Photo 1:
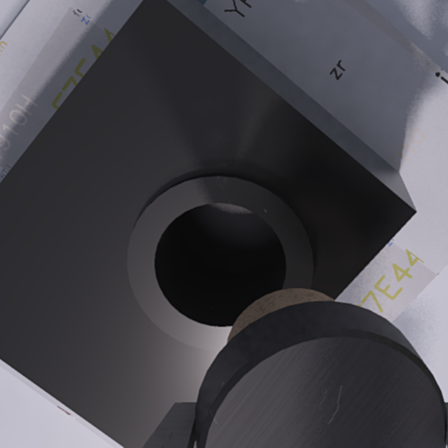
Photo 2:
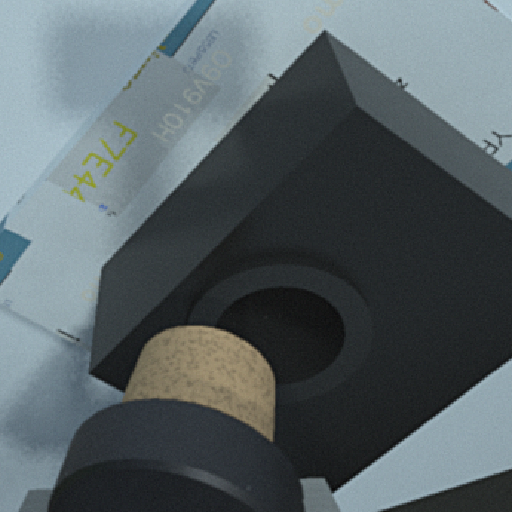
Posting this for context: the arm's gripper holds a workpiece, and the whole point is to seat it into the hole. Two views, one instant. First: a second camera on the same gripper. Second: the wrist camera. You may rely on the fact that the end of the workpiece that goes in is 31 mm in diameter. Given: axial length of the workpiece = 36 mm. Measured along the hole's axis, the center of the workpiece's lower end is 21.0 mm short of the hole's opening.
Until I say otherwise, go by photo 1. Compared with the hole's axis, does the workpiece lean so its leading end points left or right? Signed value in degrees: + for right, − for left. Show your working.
Leading end at (291, 350)
30 mm back along its center line: (320, 428)
If it were straight, that would be at (285, 431)
The difference has a component of 33.5 px right
At about 5.67 px/mm, that's 33.5 / 5.67 = 5.9 mm
Its back end leans asin(5.9 / 30) = 11° that way, so its leading end points left
Answer: -11
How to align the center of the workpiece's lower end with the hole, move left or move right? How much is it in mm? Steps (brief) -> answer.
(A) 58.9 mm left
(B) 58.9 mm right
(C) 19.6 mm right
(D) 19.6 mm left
Leading end at (291, 350), hole at (220, 266)
Gap along the axis ≈ 21.0 mm
Pushed straight in, it lands at (294, 309)
Its miss has a component of 81.5 px right
Scale that way ≈ 4.16 px/mm
Offset = 81.5 / 4.16 = 19.6 mm
Answer: D
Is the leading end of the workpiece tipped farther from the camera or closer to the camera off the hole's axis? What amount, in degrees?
3° farther
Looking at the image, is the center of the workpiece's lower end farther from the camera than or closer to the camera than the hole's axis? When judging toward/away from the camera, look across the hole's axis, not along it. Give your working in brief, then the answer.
Photo 1: leading end at (291, 350), hole at (220, 266)
Photo 2: leading end at (205, 377), hole at (278, 337)
Let g be the gap along the axis, d the offset away from photo 1's camera, and s the offset to the right in photo 1
s ≈ 19.6 mm
In photo 1 it looks 12.0 mm out along the axis: 0.38 g + 0.92 d - 0.13 s = 12.0
In photo 2 it looks 5.9 mm out along the axis: 0.72 g - 0.66 d - 0.22 s = 5.9
Solving: g = 20.8 mm, d = 7.2 mm
Answer: Farther
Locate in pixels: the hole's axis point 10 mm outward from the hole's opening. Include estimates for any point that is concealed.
(214, 282)
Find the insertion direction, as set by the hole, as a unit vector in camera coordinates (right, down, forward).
[0.00, -0.24, 0.97]
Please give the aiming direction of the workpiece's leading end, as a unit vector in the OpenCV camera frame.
[-0.21, -0.23, 0.95]
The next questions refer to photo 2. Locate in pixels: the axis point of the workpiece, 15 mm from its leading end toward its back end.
(192, 440)
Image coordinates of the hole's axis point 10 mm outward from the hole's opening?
(284, 371)
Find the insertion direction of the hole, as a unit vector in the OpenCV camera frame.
[0.00, -0.44, 0.90]
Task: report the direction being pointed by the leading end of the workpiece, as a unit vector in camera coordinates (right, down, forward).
[0.20, -0.45, 0.87]
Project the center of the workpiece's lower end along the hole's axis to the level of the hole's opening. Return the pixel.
(202, 305)
